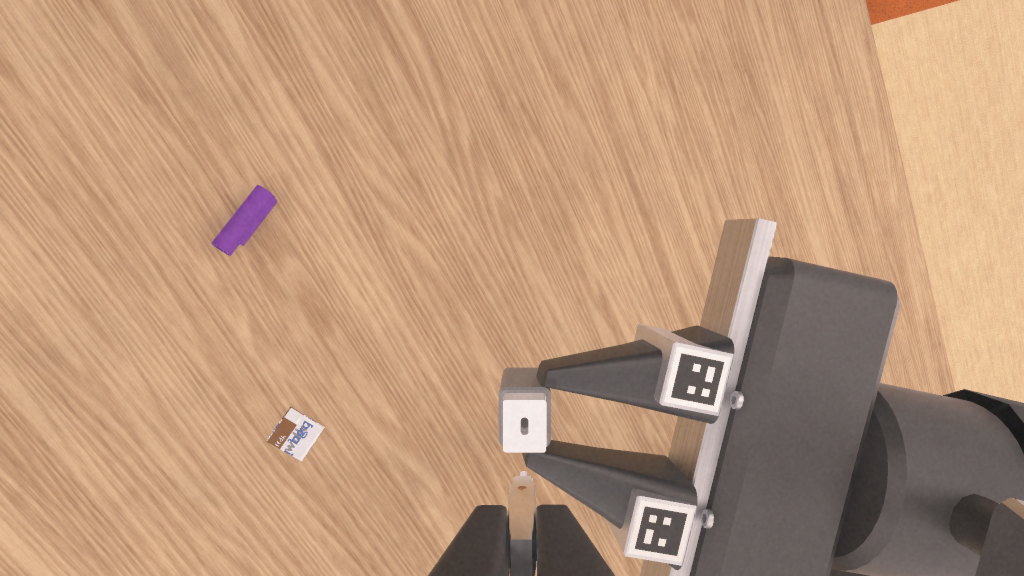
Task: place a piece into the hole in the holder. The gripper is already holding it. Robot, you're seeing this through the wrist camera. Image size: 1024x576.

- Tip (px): x=523, y=481
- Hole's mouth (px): x=524, y=426
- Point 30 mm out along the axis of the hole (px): x=523, y=469
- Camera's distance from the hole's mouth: 17.0 cm
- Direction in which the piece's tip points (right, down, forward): [0.03, -0.03, 1.00]
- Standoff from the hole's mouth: 43.5 mm
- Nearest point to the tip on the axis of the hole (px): x=522, y=495
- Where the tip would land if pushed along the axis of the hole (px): x=525, y=415
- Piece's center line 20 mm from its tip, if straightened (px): x=522, y=529

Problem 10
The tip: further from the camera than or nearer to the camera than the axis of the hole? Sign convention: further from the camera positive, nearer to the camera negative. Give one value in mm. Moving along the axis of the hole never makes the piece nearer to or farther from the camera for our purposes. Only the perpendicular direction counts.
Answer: -2.9

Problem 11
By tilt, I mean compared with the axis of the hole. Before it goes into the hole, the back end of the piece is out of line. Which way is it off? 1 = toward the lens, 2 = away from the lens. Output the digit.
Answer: 1
